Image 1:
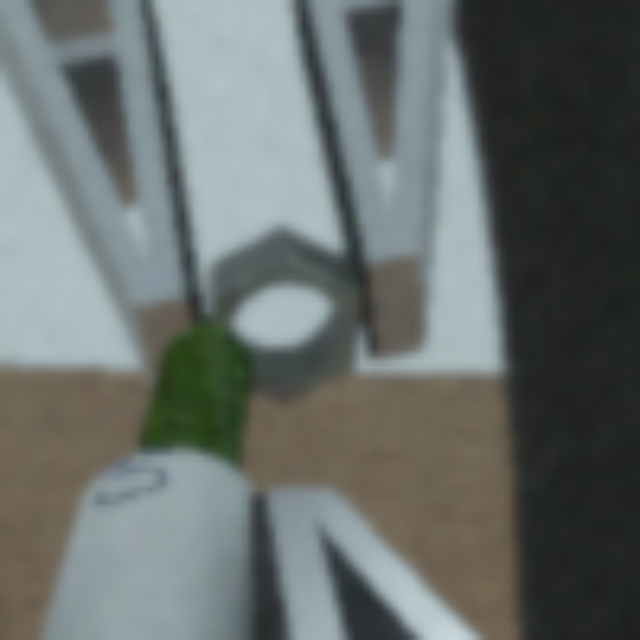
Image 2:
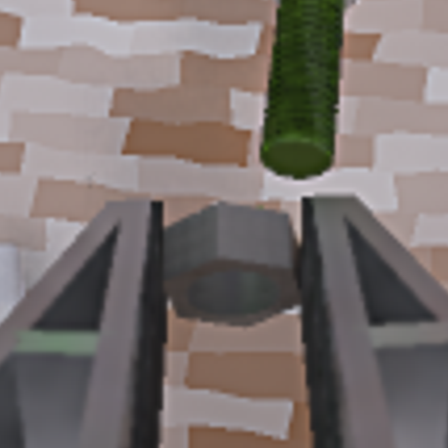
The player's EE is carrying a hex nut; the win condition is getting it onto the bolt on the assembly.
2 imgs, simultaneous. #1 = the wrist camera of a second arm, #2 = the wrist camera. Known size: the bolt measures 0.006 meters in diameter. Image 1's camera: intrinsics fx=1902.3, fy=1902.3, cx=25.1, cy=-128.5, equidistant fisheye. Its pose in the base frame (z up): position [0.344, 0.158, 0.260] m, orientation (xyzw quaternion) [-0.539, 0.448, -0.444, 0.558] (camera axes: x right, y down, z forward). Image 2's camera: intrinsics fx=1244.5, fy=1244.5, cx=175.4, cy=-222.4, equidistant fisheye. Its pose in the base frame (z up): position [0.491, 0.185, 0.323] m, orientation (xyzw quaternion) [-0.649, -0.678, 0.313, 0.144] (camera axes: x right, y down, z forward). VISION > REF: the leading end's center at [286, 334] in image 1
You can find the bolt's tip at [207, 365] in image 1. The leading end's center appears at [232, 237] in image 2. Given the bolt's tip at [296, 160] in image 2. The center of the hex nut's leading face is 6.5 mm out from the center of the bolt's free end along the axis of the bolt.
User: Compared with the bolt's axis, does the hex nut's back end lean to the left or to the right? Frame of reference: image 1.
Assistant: Left
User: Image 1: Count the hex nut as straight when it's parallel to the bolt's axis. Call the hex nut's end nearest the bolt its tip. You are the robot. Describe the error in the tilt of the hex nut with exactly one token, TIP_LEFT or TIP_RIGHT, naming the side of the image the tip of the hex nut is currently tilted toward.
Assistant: TIP_RIGHT
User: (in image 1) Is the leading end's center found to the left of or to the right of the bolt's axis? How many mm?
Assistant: 5 mm right
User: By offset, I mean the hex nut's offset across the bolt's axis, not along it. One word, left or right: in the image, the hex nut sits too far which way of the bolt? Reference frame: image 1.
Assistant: right
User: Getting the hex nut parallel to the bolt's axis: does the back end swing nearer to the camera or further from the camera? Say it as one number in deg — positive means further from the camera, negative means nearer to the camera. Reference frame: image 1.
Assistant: 0
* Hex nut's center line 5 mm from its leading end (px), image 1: [279, 300]
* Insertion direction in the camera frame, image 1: [-0.18, 0.21, -0.96]
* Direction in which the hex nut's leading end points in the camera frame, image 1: [-0.04, 0.23, -0.97]
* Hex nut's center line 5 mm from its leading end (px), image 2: [233, 293]
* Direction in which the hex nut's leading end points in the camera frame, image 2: [0.01, -0.60, 0.80]
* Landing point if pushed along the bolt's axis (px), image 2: [241, 167]
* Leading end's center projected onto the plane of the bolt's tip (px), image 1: [280, 381]
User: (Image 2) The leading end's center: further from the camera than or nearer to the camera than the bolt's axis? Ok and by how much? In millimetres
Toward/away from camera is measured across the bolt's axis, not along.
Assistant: 2 mm further
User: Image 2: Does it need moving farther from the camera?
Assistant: No.
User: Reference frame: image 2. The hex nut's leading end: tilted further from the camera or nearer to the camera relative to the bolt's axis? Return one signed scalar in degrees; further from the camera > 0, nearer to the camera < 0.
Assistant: 3
